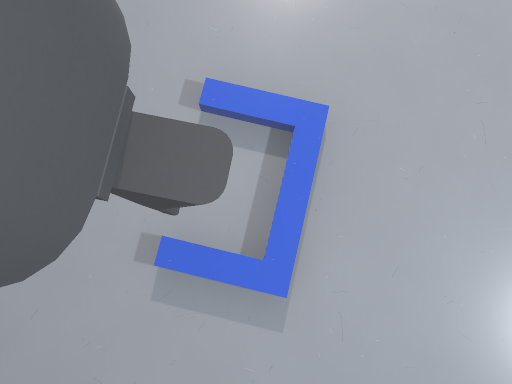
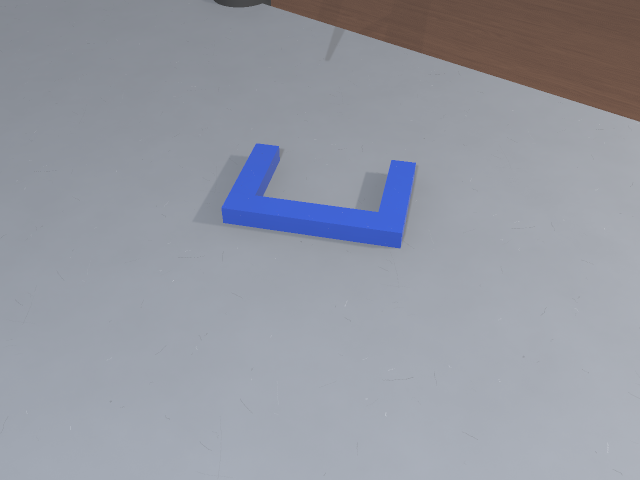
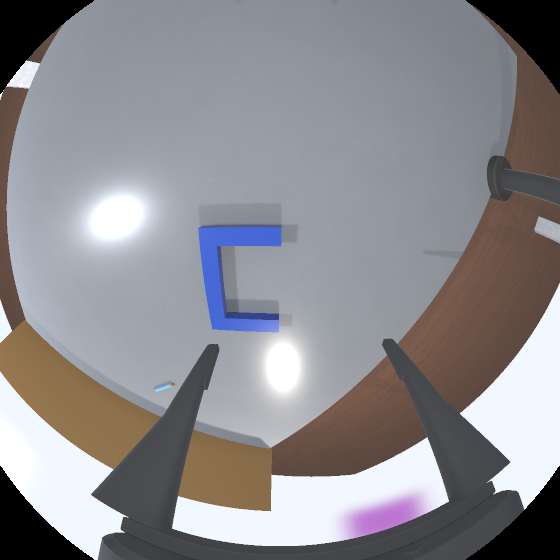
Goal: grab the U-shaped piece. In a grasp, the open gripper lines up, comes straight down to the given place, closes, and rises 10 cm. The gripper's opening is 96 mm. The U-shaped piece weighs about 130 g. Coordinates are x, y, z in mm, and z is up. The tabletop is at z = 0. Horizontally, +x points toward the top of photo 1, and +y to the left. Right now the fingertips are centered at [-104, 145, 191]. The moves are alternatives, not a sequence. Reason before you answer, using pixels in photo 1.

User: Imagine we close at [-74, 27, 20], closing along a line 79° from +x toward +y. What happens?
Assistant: Open fingertips: [238, 176] and [353, 199]
Their height above the table: 20 mm
Way in: clear.
Between the pads: nothing. They close 3 mm short of it.
Answer: The fingers miss it, and close on air.

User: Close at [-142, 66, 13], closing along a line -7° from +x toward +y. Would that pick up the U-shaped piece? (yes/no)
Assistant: Open fingertips: [240, 333] and [255, 213]
Their height above the table: 13 mm
Way in: clear.
The fingers overlap it by 5 mm from their tips.
Width at the pads: 24 mm
Once gripped, the pads press on it about 5° from head-on.
Weight: about 130 g
Center of mass: [261, 188], 72 mm horizontally from the middle of where it's gripped
The pads can hold that.
Answer: yes

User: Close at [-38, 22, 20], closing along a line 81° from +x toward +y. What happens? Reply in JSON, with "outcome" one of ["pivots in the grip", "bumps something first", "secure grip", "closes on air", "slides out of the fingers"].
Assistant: Open fingertips: [243, 137] and [357, 154]
Their height above the table: 20 mm
Way in: clear.
Between the pads: nothing. They close 2 mm short of it.
Answer: {"outcome": "closes on air"}
